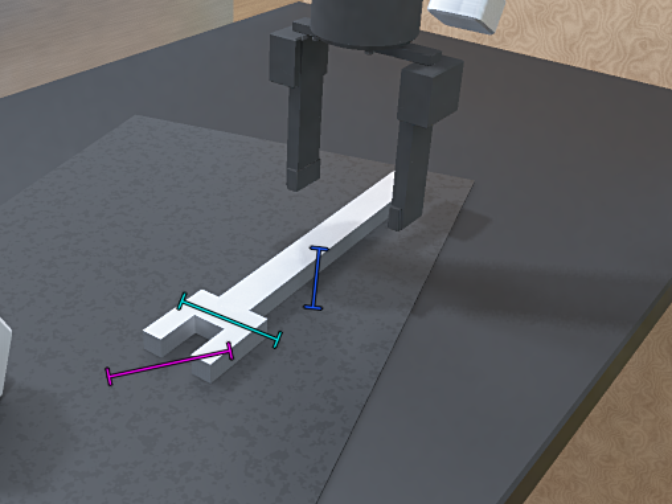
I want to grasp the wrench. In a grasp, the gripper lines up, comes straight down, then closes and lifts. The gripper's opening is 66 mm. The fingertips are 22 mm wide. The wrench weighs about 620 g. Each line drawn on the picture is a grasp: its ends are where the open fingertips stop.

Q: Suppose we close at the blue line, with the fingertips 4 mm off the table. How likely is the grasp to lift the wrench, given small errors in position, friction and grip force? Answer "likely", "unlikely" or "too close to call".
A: unlikely
